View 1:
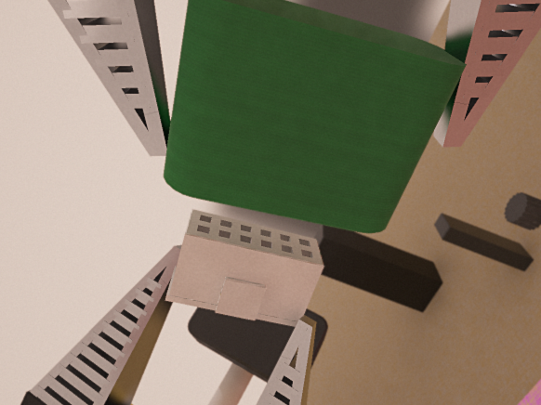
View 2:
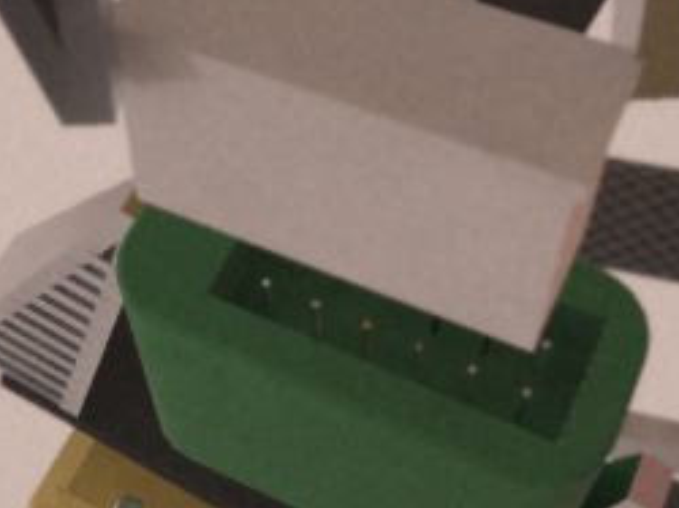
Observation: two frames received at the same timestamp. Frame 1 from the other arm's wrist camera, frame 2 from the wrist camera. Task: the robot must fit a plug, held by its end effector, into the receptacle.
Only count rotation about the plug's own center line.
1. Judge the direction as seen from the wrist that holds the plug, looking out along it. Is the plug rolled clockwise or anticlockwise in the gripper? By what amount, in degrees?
Clockwise, 28 degrees
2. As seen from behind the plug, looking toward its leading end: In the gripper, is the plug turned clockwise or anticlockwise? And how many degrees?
Clockwise, 28 degrees
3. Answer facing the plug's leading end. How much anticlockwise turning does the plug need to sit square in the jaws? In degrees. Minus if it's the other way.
-28
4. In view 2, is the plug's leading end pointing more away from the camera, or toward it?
Away
